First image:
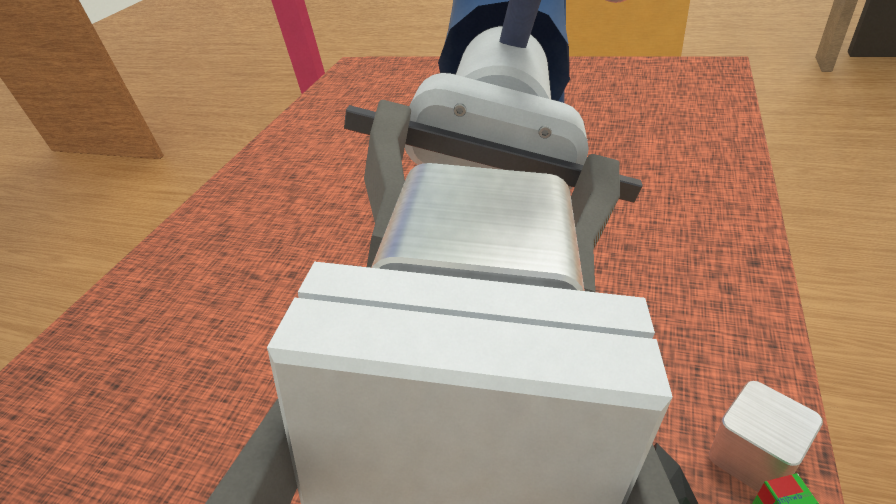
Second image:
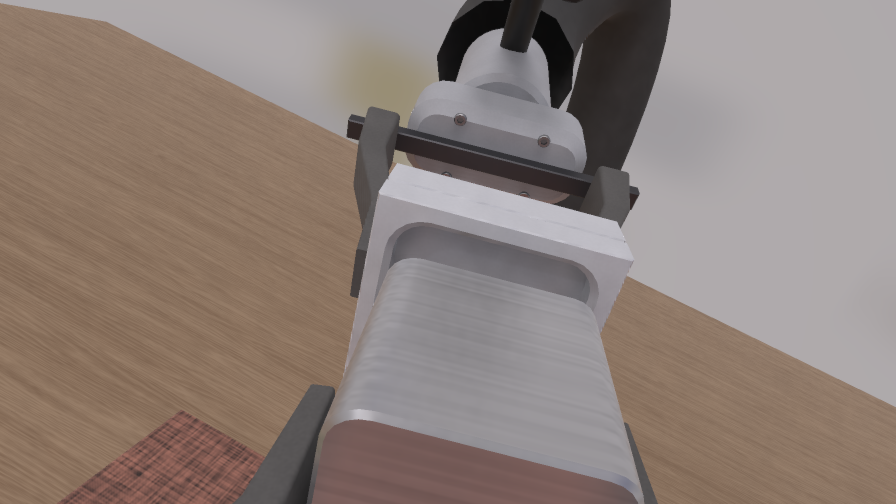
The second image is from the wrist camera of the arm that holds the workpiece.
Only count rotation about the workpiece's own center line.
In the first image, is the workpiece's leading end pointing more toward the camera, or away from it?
Toward
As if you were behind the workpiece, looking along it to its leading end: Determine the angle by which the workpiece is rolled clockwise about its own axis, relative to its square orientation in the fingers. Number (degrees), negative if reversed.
10
